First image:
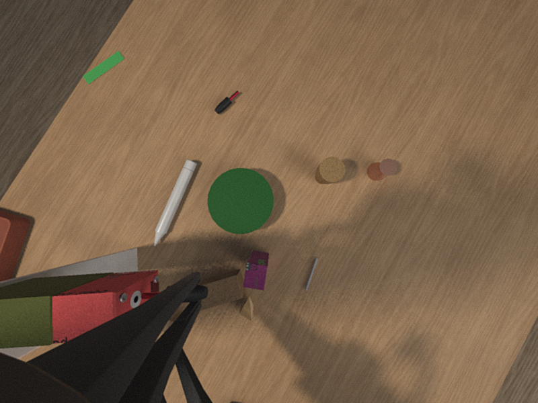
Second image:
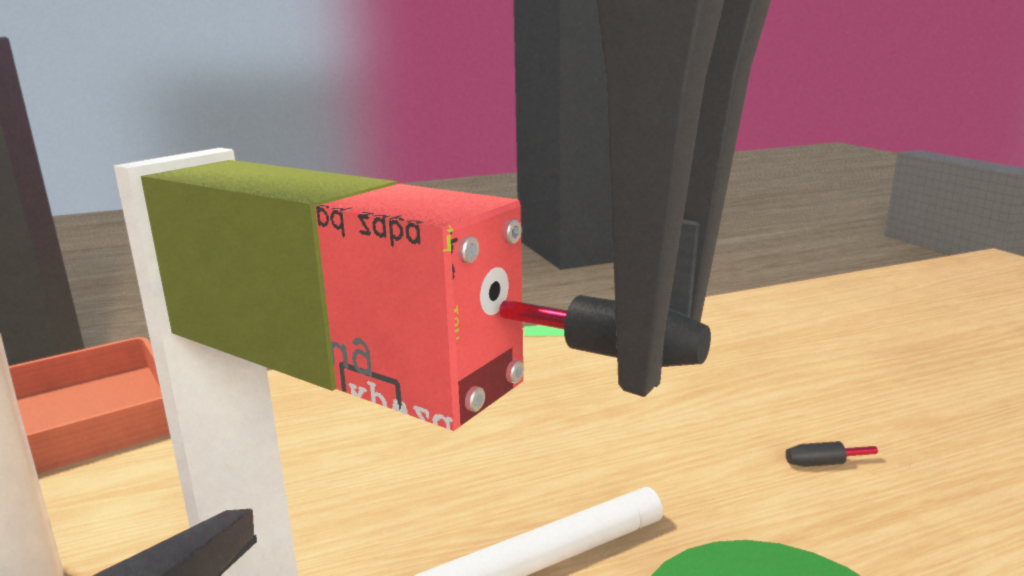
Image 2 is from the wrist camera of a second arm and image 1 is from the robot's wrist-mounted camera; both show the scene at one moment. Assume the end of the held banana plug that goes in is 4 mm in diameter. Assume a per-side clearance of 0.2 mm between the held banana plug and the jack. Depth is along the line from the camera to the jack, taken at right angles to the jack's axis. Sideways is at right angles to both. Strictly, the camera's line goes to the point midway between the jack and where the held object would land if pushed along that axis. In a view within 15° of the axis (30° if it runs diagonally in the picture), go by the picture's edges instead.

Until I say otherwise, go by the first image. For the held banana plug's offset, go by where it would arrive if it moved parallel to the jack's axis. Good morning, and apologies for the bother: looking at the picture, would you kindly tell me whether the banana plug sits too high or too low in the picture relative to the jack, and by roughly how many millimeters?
Too high, by 2 mm
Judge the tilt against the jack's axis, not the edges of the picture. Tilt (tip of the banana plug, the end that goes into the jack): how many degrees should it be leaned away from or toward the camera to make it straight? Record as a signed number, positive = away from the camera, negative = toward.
-2°
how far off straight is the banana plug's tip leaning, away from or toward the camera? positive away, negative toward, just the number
+2°
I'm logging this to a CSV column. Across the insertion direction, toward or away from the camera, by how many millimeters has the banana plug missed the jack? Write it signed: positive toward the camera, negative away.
-3
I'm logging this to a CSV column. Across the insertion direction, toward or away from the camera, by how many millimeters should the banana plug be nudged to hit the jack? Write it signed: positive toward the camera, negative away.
3
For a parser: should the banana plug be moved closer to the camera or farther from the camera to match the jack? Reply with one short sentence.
It should be moved closer to the camera.
